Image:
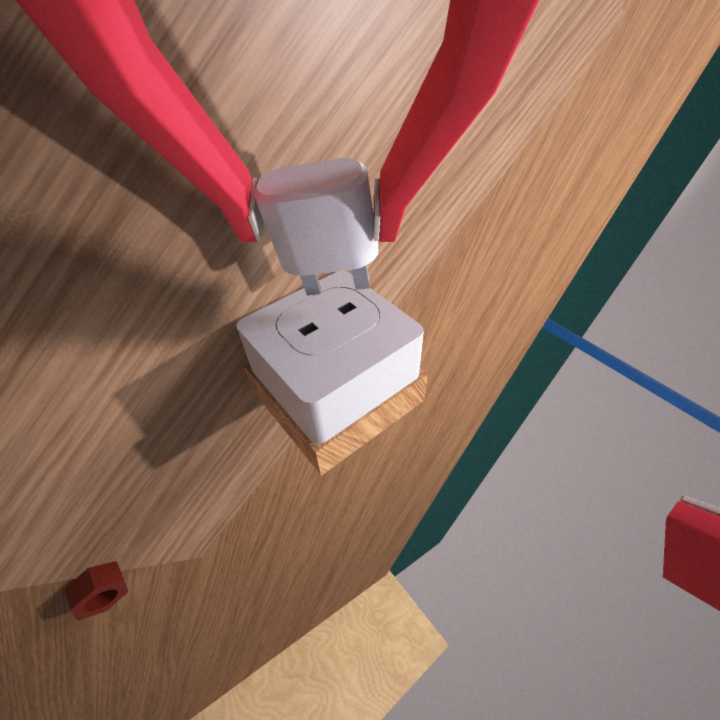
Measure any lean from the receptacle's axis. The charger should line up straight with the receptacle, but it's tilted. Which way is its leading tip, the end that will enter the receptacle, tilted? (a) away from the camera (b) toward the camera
a

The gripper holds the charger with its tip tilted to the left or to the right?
The tip is tilted to the right.

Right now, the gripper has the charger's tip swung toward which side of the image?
Right

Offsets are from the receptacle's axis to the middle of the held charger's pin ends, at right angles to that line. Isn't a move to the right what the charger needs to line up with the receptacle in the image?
No

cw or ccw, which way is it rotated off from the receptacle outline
cw

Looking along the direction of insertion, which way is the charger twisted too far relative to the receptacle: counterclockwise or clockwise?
clockwise

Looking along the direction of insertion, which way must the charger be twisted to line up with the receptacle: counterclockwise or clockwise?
counterclockwise

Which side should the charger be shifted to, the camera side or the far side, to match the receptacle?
The camera side, 4 mm.
